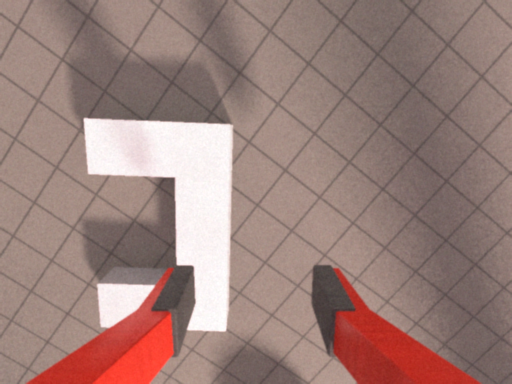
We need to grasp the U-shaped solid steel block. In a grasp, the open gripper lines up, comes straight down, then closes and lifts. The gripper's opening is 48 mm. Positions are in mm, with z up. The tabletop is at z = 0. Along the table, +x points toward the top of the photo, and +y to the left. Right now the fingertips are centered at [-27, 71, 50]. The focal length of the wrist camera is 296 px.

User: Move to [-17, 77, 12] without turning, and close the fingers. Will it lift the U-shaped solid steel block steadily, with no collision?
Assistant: No.

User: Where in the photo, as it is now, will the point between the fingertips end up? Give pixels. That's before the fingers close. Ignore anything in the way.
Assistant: [241, 230]

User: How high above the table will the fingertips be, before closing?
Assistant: 12 mm

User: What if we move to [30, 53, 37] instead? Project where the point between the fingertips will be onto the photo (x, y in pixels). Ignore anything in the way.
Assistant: [297, 144]

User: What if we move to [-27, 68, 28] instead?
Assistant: [259, 261]

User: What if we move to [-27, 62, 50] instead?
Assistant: [274, 284]

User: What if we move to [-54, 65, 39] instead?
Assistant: [267, 325]

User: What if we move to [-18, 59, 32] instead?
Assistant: [278, 246]

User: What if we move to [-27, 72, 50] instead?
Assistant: [249, 285]
